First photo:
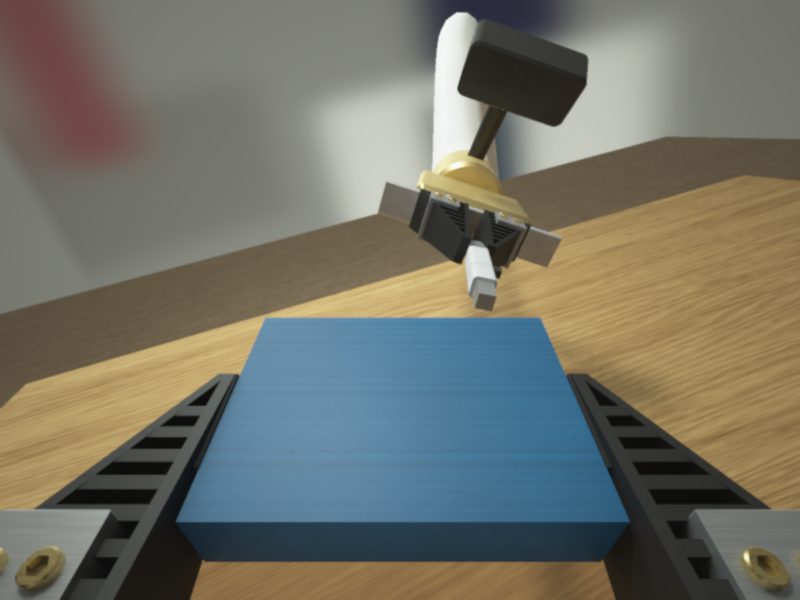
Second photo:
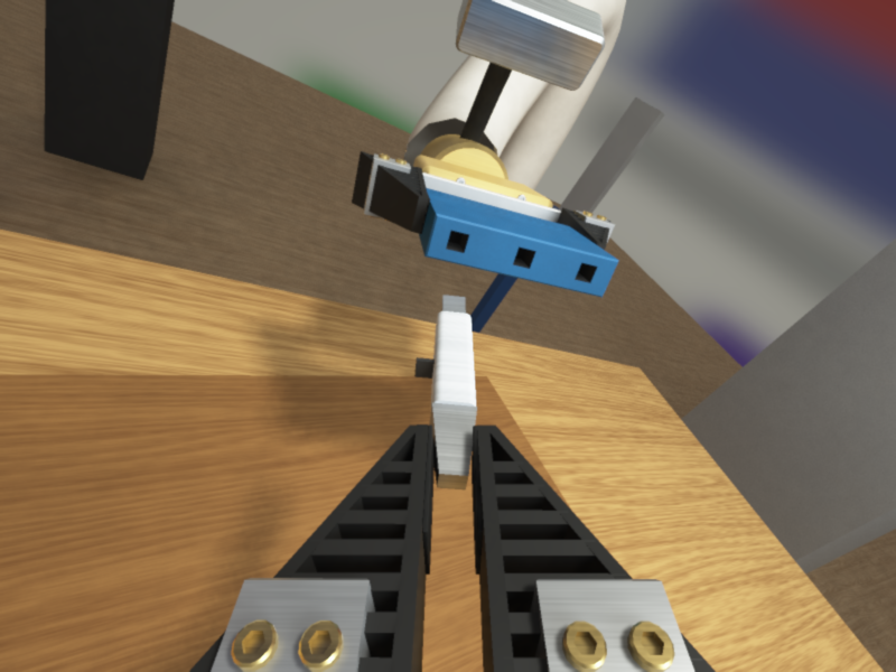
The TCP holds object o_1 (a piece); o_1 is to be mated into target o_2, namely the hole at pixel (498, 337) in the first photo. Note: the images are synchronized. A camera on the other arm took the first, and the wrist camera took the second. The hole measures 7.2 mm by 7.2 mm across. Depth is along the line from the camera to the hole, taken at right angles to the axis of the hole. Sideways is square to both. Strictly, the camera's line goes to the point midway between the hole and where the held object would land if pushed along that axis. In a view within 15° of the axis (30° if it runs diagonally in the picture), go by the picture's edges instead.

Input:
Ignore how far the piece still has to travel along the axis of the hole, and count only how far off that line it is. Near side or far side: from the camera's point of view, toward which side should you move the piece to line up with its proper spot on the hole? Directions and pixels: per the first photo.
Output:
Near side

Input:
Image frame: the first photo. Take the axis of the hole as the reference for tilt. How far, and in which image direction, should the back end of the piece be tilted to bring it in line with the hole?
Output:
2° to the left

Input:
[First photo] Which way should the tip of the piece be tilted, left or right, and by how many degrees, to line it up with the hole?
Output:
Right, 2 degrees

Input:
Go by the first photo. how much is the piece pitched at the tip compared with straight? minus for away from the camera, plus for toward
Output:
+11°

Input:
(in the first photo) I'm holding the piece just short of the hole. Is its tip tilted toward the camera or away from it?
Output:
Toward the camera.
